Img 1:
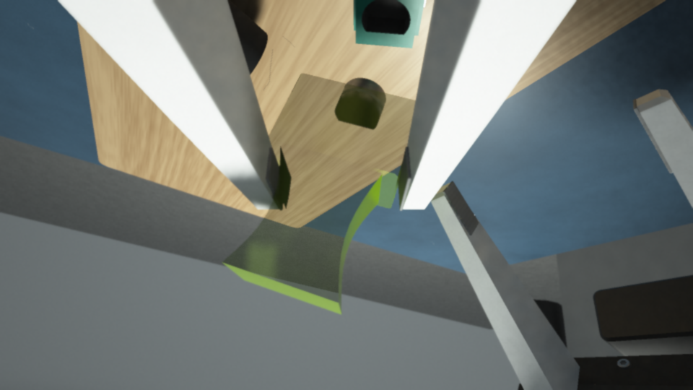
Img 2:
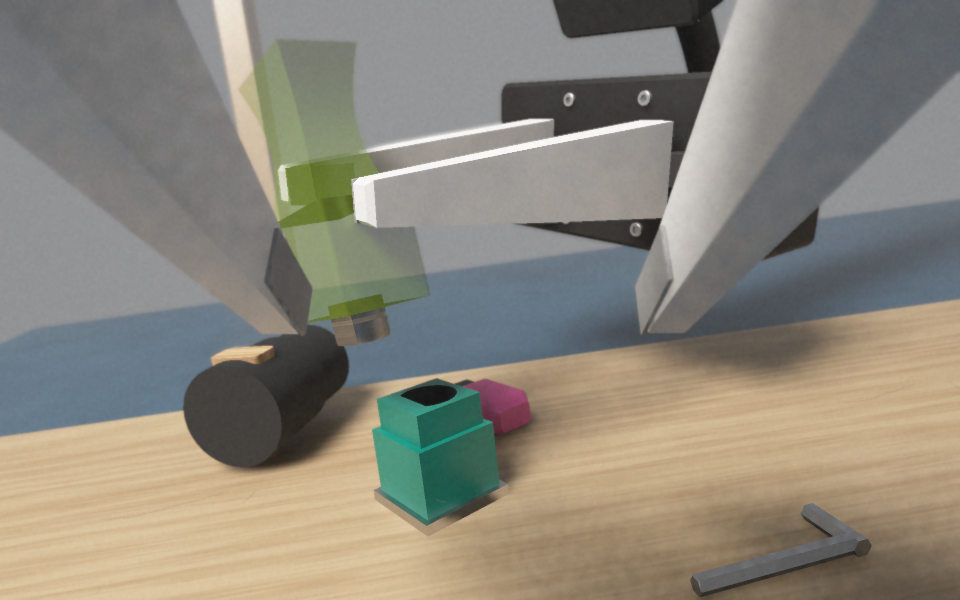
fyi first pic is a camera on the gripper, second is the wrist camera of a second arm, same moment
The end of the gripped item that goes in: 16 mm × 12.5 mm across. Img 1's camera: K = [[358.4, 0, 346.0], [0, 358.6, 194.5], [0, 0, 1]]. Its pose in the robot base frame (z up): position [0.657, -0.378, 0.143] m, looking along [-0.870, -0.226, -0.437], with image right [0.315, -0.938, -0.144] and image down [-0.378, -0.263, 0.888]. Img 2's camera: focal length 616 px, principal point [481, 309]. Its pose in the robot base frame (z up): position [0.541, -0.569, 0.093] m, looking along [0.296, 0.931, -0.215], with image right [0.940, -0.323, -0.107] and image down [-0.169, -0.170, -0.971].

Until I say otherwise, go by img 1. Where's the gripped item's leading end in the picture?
[365, 93]
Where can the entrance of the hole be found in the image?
[385, 20]
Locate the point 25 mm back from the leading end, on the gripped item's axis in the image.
[343, 148]
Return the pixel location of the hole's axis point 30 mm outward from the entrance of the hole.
[376, 85]
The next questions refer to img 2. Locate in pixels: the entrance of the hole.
[427, 395]
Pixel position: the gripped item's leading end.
[362, 341]
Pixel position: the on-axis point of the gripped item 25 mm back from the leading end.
[340, 251]
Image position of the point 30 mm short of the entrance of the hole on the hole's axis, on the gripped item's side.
[413, 293]
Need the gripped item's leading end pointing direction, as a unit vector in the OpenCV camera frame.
[0.23, 0.97, 0.07]
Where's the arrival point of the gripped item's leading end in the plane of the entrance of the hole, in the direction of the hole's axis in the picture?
[373, 408]
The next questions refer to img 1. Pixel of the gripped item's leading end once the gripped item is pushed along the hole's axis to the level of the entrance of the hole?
[371, 55]
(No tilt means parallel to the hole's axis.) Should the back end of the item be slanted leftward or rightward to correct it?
It should be slanted rightward.
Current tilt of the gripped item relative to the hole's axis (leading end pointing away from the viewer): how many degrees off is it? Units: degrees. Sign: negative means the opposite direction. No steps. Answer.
-1.2
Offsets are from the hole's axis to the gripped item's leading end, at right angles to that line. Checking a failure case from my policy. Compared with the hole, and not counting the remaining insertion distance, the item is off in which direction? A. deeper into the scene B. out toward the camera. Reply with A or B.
A
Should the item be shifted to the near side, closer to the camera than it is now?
Yes
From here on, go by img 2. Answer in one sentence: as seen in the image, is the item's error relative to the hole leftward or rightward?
Its error is leftward.
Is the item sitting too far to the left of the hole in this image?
Yes
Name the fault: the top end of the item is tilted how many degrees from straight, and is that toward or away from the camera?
9.1 degrees away from the camera
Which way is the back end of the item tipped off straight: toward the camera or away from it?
The back end is tipped away from the camera.
